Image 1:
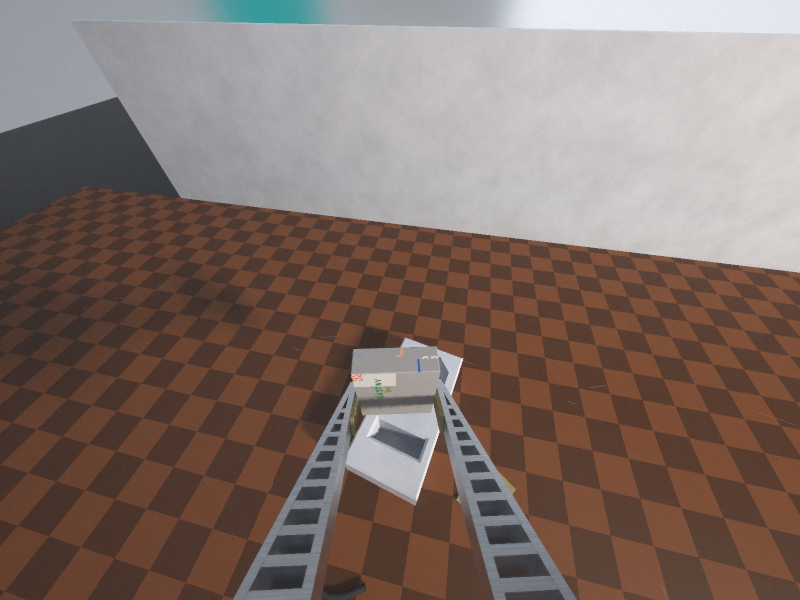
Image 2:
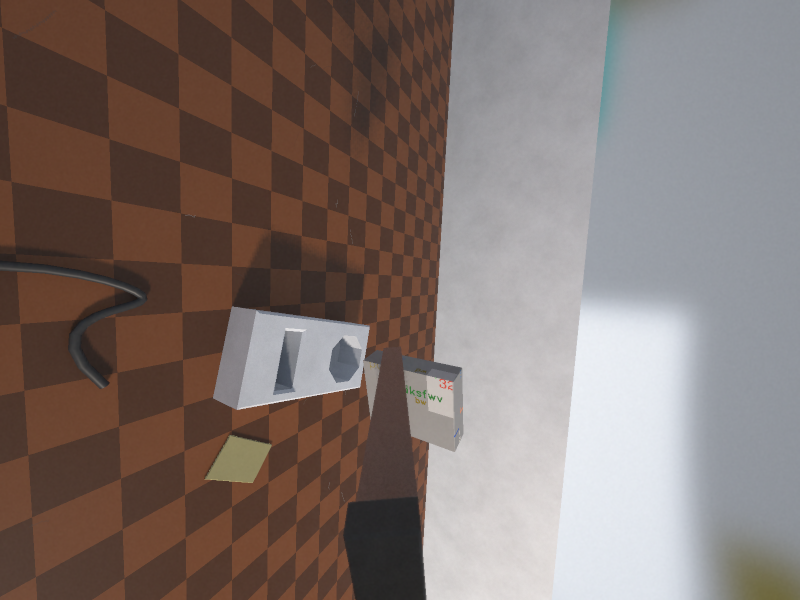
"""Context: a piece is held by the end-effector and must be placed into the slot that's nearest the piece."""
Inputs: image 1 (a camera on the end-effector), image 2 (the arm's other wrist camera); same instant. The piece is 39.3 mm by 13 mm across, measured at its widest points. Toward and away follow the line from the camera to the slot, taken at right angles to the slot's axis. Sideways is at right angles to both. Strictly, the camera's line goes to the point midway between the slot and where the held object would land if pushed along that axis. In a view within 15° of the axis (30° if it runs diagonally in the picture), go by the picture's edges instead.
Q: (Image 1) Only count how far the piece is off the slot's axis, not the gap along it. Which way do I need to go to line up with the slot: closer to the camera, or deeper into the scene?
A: Deeper into the scene.
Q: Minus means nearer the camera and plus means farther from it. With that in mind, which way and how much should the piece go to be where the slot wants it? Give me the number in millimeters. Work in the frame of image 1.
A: +1.1 mm
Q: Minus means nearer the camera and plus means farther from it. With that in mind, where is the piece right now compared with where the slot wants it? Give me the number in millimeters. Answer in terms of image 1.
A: -1.1 mm
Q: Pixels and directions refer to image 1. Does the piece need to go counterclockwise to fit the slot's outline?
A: No
